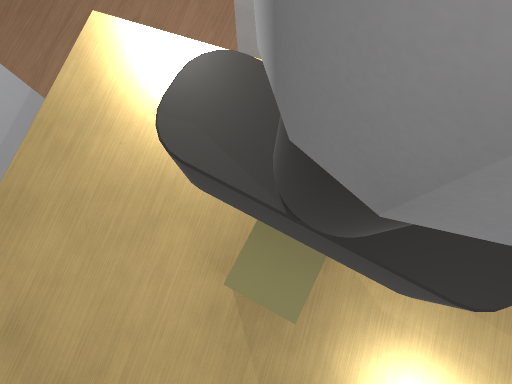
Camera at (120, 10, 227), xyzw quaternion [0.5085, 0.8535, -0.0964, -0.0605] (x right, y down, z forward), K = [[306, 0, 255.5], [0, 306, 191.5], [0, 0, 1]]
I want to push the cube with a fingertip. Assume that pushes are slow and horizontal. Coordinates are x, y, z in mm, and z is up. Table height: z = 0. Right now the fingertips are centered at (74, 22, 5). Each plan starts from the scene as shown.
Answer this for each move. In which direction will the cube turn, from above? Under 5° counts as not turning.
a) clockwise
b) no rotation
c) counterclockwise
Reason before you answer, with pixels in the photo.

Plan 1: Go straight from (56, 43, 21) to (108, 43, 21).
Center of mass: (274, 266)
Path: (341, 201) to (309, 270)
Looking along the push, its line passes 21 mm left of the center of mass.
Pushing on the left turns it clockwise.
Answer: a

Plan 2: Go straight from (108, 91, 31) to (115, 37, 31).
Center of mass: (274, 266)
Path: (381, 310) to (296, 275)
The line of the push goes through the center of mass.
That leaves almost no lever to turn it.
Answer: b

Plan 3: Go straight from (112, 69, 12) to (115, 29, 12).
Center of mass: (274, 266)
Path: (337, 295) to (282, 269)
Looking along the push, its line passes 1 mm right of the center of mass.
That leaves almost no lever to turn it.
Answer: b

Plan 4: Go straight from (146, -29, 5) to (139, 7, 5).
Center of mass: (274, 266)
Path: (188, 268) to (237, 285)
Looking along the push, its line passes 20 mm right of the center of mass.
Pushing on the right turns it counterclockwise.
Answer: c

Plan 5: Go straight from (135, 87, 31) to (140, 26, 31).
Center of mass: (274, 266)
Path: (358, 350) to (262, 304)
Looking along the push, its line passes 24 mm left of the center of mass.
Pushing on the left turns it clockwise.
Answer: a

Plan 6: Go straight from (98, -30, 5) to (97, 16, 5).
Center of mass: (274, 266)
Path: (221, 208) to (277, 237)
Looking along the push, its line passes 19 mm left of the center of mass.
Pushing on the left turns it clockwise.
Answer: a
